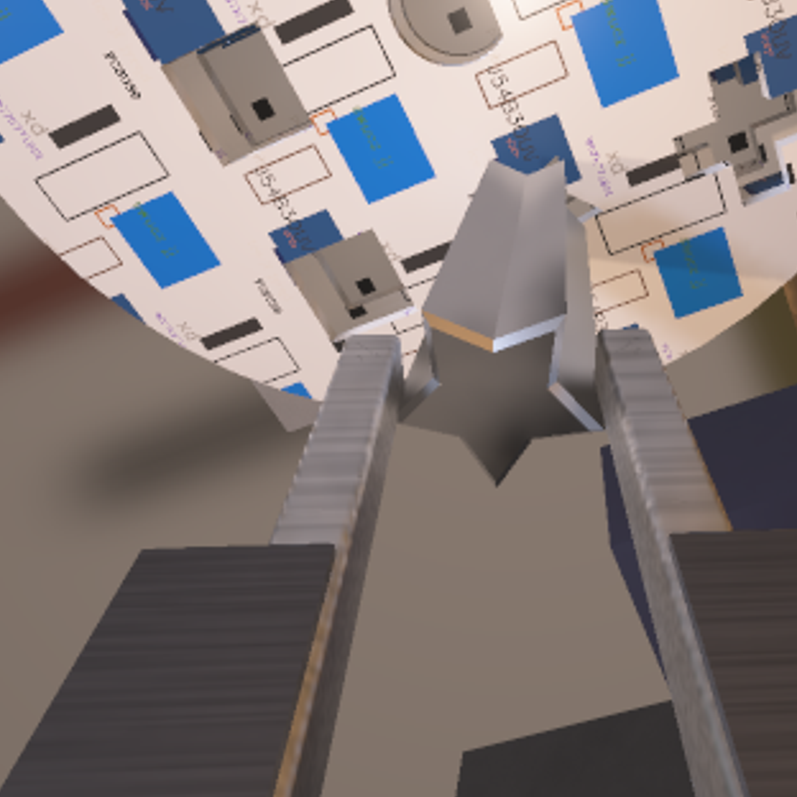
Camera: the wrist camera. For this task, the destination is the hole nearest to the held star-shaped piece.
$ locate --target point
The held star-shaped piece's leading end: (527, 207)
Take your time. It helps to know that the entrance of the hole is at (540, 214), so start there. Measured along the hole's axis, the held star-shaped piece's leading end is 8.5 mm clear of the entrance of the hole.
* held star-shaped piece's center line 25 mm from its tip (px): (522, 238)
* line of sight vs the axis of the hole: 21°
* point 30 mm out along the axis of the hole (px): (546, 257)
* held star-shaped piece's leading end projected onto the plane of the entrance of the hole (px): (526, 197)
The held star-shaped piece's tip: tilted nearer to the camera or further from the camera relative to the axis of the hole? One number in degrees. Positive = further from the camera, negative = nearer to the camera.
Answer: 3
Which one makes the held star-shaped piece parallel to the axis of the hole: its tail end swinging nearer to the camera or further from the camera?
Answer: further
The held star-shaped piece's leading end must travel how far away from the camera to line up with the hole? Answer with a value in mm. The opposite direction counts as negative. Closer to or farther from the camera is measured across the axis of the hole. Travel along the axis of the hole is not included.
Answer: 6.0
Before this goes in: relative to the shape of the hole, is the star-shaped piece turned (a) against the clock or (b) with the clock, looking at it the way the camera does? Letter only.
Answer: b
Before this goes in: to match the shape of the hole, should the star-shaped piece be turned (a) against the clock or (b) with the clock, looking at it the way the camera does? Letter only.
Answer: a
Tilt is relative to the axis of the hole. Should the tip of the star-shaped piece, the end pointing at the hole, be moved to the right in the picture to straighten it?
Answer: No
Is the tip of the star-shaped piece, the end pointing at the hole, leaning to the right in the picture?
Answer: Yes
